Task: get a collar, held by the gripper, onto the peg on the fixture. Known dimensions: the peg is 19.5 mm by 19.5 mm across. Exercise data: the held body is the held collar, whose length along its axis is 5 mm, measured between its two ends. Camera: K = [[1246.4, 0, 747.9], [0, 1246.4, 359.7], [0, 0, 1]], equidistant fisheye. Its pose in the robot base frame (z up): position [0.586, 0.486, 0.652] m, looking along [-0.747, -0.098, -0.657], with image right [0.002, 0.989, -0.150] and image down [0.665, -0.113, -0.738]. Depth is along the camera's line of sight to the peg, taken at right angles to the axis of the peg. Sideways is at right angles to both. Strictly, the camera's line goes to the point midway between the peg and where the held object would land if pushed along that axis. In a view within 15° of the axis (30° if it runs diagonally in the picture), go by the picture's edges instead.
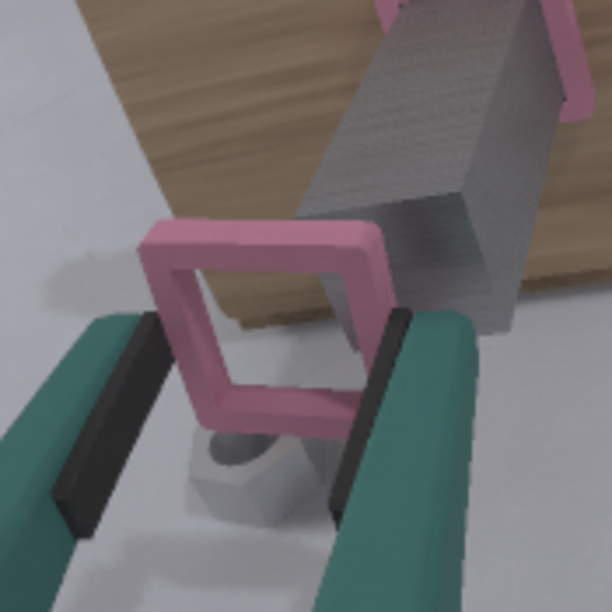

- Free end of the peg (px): (403, 276)
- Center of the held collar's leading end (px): (288, 319)
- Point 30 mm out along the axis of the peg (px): (338, 476)
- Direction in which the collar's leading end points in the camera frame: [0.06, -0.65, 0.76]

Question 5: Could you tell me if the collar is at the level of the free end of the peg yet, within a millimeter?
No
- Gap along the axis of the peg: 4.0 mm
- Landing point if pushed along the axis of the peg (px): (298, 296)

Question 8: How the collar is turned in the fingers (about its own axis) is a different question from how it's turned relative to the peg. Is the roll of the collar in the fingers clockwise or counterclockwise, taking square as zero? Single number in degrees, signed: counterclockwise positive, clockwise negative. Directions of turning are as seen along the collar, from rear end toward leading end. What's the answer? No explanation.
0

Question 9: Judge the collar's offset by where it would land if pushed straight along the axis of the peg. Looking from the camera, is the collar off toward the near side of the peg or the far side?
Far side

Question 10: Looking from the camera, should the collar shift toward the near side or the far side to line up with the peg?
Near side

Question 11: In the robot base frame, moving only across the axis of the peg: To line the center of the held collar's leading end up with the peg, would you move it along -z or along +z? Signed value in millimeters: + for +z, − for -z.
0.7

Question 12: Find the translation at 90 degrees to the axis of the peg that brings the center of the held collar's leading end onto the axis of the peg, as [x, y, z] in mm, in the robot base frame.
[0.0, 13.3, 0.7]

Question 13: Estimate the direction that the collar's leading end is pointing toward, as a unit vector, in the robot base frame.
[-1.00, 0.06, -0.03]

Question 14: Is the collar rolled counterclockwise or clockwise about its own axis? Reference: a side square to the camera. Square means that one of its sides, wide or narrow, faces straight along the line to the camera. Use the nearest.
Counterclockwise

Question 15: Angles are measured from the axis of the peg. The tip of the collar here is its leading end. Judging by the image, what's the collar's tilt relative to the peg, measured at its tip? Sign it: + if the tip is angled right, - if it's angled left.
4°

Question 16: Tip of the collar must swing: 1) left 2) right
1

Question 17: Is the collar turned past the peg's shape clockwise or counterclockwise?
clockwise

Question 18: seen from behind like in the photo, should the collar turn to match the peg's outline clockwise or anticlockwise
anticlockwise

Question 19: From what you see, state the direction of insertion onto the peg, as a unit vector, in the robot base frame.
[-1.00, 0.00, 0.00]
